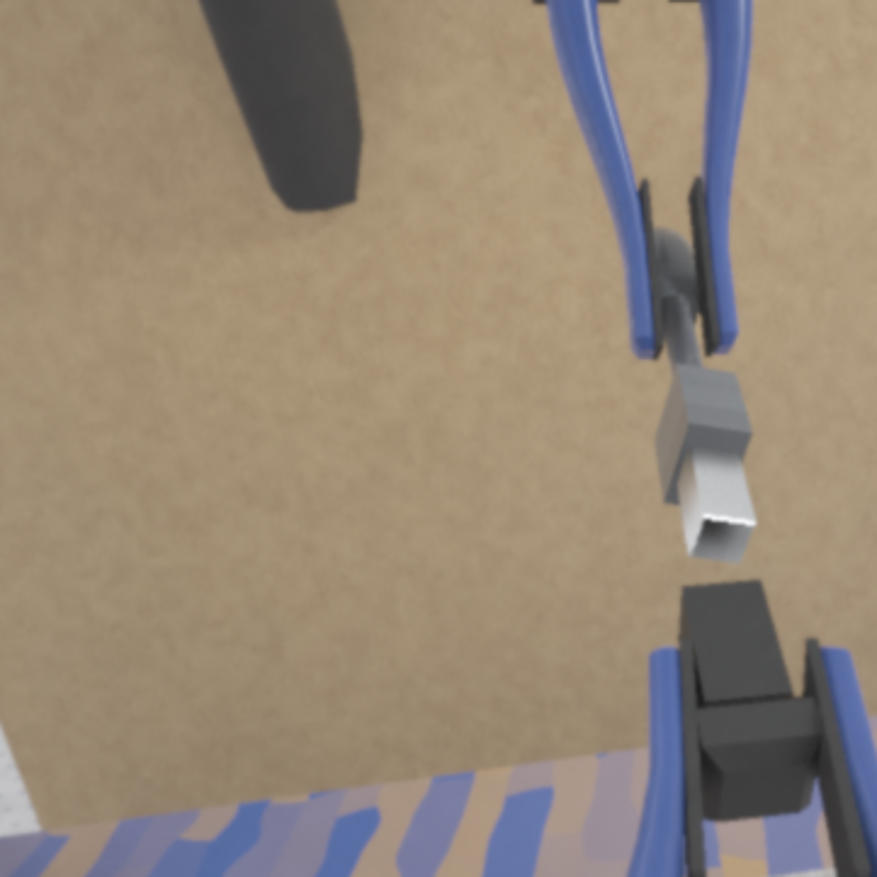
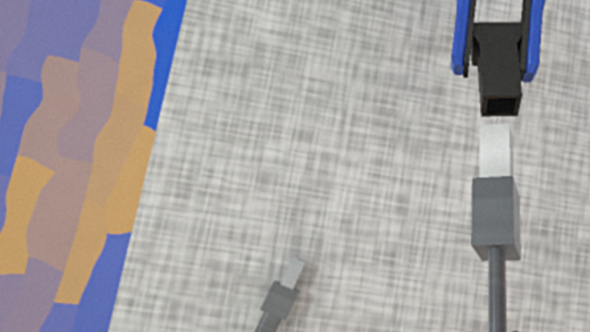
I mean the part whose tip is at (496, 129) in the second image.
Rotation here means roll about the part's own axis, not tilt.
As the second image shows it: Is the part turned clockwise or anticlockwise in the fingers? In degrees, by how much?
anticlockwise, 13 degrees
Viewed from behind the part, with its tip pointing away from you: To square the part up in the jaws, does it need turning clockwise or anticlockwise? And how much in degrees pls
clockwise, 13 degrees
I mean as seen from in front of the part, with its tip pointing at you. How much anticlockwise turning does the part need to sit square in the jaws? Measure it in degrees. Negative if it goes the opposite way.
+13
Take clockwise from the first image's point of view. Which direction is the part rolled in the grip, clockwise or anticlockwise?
clockwise
